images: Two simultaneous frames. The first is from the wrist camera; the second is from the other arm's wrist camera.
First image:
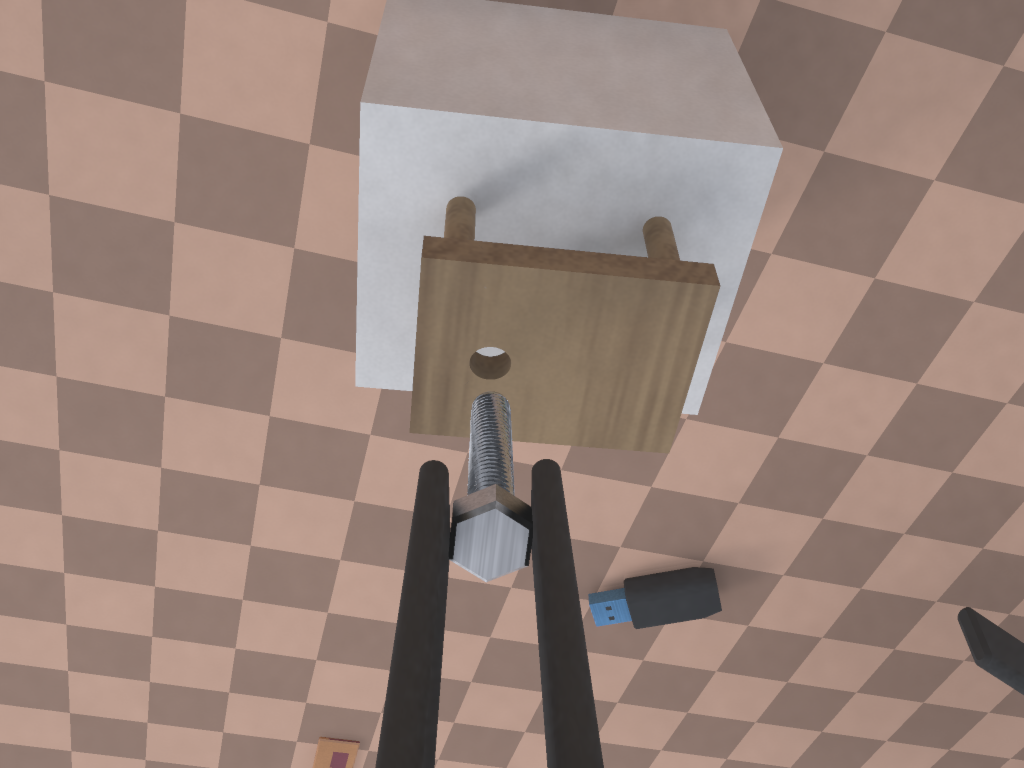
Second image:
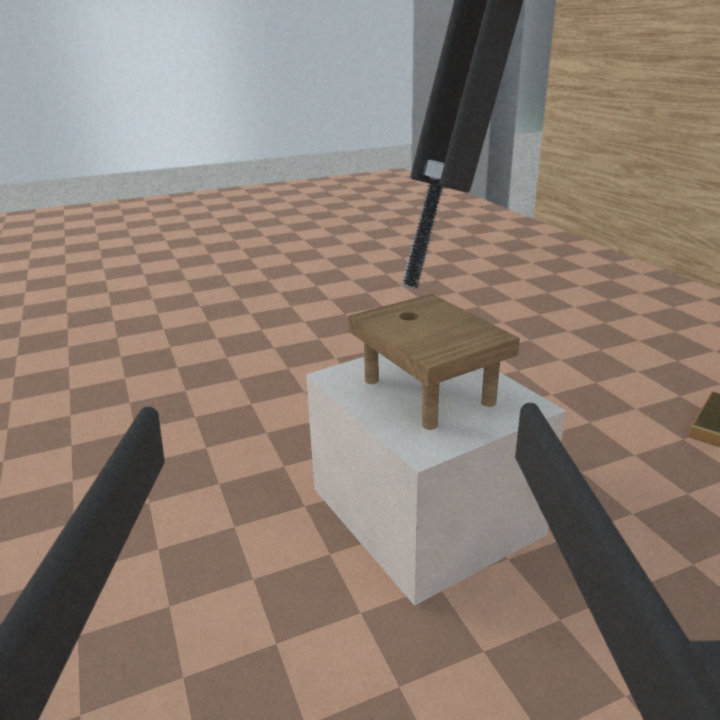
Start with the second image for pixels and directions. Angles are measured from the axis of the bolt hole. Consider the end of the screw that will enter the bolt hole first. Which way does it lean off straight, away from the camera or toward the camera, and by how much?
Toward the camera, 12°

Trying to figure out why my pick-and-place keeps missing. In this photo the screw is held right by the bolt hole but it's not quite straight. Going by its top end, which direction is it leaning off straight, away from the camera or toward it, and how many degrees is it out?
Away from the camera, 12°

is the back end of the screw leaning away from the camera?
yes

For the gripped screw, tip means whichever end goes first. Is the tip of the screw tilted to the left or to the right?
The tip is tilted to the left.

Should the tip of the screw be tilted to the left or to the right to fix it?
The tip should be tilted to the right.

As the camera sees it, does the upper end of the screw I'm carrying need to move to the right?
No
